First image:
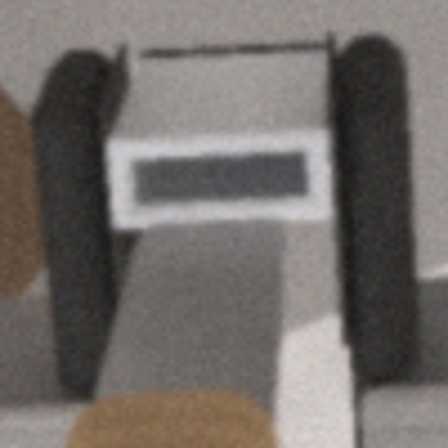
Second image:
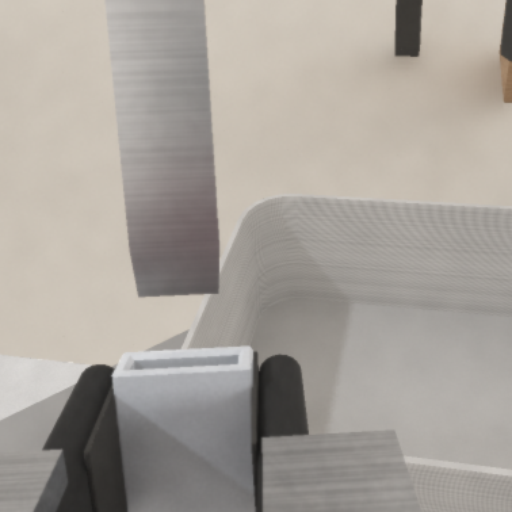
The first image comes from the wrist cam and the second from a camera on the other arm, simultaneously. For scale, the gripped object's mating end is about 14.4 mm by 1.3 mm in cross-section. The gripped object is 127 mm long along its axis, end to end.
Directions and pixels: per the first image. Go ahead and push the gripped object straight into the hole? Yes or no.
Yes. It's lined up and straight, so push it straight in.
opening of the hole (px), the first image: (220, 180)
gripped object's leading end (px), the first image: (215, 223)
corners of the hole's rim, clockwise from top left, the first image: (131, 161), (306, 152), (309, 199), (134, 207)
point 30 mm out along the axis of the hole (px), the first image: (203, 276)
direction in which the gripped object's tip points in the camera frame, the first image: [-0.03, -0.29, 0.96]
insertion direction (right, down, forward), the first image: [-0.03, -0.29, 0.96]
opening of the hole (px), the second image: (184, 359)
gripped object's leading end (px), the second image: (178, 294)
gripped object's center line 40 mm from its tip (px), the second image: (158, 40)
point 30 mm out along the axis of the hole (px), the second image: (170, 184)
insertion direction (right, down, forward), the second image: [0.04, 0.97, 0.25]
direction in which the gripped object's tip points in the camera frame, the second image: [0.03, 0.97, 0.25]
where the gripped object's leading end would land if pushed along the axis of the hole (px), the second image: (184, 361)
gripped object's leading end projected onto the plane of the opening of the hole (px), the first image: (221, 188)
